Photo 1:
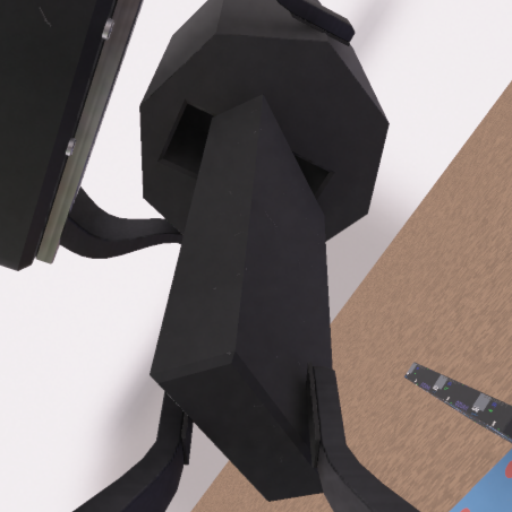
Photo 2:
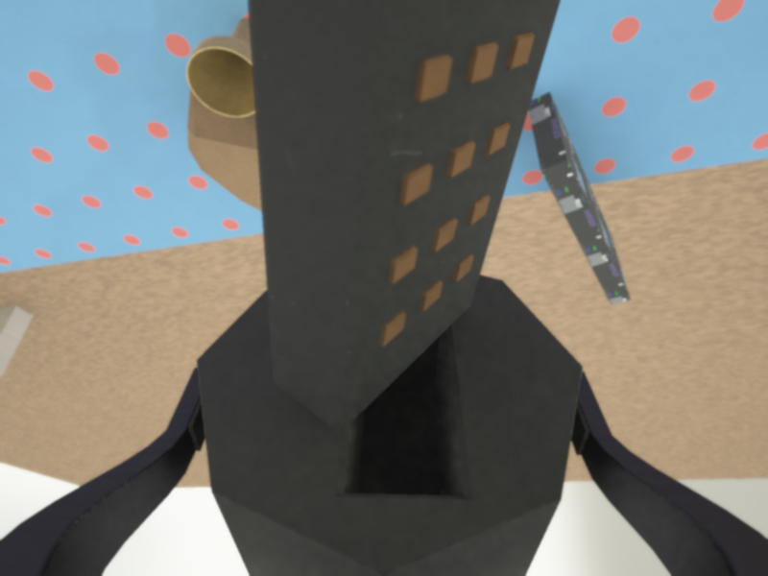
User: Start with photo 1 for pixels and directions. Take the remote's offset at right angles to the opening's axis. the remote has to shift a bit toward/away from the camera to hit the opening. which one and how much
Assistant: away, 1 mm
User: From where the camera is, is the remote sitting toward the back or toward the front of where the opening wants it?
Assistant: front
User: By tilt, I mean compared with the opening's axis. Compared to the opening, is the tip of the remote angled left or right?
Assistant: Right.
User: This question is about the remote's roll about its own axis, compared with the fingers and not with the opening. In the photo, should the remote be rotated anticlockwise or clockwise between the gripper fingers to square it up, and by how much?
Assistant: It should be rotated 27° clockwise between the fingers.
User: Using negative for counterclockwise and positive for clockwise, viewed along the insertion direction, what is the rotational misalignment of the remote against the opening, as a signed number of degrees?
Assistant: +36°
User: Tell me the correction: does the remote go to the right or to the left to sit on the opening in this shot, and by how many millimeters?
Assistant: To the left, 7 millimeters
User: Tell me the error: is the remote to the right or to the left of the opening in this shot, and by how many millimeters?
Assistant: To the right, 7 millimeters
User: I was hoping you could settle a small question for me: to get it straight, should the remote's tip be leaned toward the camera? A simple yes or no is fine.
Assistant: No
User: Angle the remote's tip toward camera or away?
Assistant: away
